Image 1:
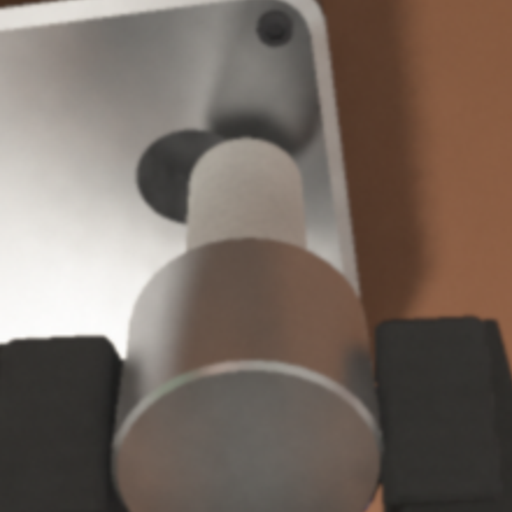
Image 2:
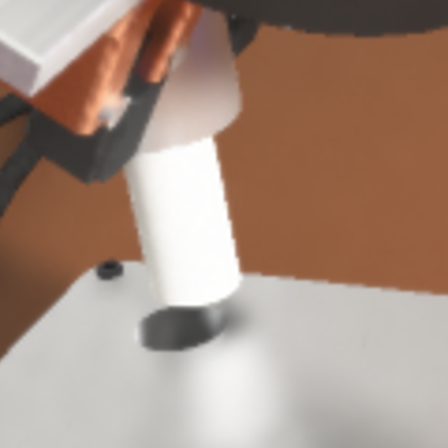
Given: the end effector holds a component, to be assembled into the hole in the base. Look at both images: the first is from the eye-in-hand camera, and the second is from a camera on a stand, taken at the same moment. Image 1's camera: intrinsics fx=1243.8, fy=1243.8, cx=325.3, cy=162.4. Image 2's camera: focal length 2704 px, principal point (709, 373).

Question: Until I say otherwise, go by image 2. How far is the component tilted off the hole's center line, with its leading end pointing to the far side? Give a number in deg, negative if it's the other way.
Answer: -1
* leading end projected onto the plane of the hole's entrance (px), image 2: (199, 305)
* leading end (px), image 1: (246, 187)

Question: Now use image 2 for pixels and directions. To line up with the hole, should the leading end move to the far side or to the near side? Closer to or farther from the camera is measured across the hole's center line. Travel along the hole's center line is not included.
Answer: near side
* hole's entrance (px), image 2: (180, 327)
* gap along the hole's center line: 3.5 mm
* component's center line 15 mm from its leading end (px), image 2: (176, 192)
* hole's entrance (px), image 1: (192, 178)
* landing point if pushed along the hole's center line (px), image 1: (245, 171)
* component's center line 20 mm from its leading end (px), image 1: (247, 291)
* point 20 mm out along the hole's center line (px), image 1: (186, 280)
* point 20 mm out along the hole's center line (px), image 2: (155, 205)
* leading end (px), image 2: (195, 284)

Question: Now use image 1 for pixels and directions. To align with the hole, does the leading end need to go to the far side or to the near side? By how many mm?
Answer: 1.1 mm to the far side

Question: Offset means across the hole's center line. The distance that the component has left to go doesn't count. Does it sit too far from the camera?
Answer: No.
